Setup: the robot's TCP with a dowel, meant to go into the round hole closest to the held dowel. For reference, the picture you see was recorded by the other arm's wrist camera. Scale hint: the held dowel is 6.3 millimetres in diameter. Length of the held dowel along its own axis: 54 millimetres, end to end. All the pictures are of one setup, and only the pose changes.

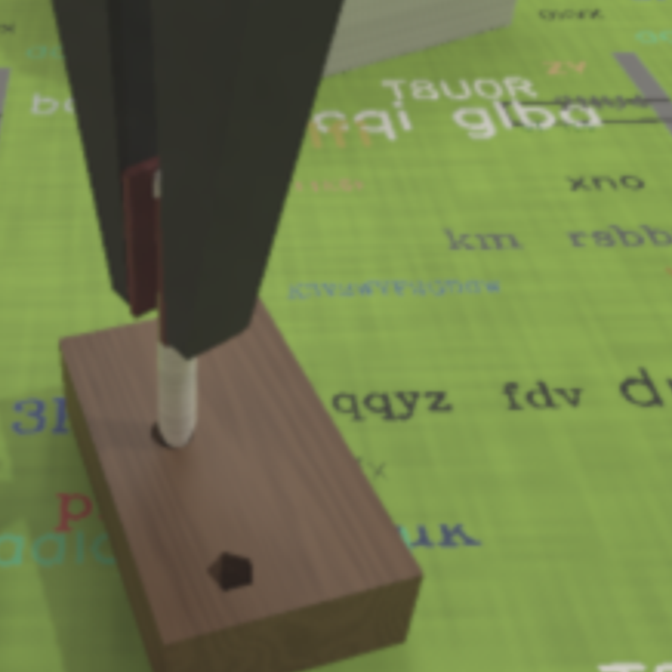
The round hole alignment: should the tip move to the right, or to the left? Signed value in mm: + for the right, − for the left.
-1

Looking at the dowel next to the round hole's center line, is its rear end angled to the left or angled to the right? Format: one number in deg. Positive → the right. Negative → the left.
0.2

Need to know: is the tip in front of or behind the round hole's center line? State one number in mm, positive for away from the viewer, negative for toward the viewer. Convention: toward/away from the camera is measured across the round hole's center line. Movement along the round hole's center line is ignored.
-2

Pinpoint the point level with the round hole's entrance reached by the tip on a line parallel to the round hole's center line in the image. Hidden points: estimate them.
[176, 438]

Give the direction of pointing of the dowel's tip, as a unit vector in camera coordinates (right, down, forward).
[0.02, 0.74, 0.67]

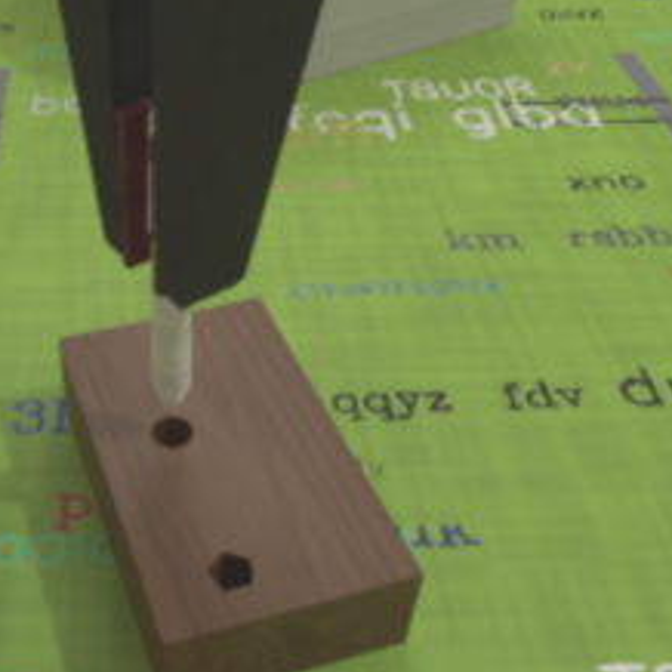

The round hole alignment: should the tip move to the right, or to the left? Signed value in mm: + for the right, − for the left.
0

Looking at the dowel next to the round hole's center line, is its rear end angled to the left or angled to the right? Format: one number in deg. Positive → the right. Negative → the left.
0.0

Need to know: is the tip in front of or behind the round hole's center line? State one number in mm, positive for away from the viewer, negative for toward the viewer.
0

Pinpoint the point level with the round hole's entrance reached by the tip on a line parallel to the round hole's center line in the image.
[172, 432]

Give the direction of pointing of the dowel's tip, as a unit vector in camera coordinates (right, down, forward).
[0.02, 0.74, 0.67]

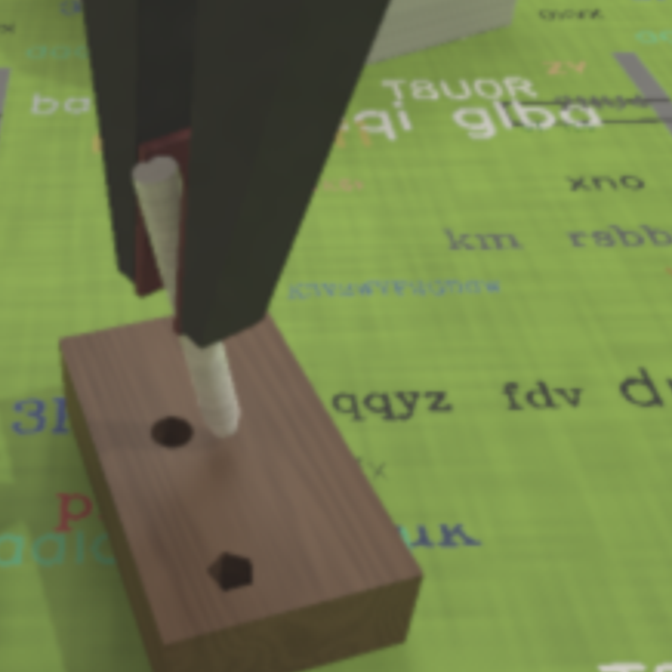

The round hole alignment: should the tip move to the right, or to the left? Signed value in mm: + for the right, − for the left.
-9

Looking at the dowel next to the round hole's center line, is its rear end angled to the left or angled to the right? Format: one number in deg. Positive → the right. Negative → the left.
-12.0

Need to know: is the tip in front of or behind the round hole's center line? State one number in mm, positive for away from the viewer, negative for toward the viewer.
-2

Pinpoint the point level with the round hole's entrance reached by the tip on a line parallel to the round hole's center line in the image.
[223, 440]

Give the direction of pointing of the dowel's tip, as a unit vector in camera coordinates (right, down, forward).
[0.23, 0.72, 0.66]

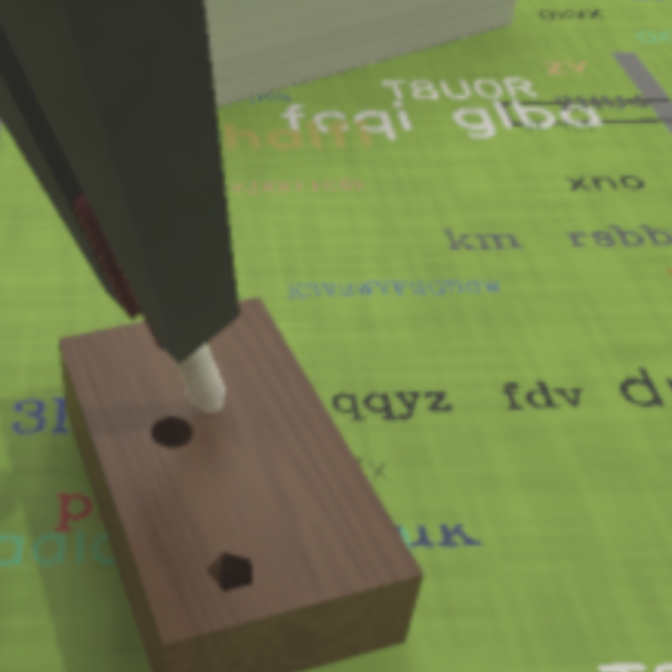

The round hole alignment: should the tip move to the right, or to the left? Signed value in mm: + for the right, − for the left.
-7

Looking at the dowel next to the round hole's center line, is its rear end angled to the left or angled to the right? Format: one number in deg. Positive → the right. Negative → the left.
-14.2

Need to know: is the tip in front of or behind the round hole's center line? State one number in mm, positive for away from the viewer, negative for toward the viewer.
5

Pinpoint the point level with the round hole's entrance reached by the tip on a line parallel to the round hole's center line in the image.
[211, 412]

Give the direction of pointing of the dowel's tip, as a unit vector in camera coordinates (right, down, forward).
[0.28, 0.57, 0.78]
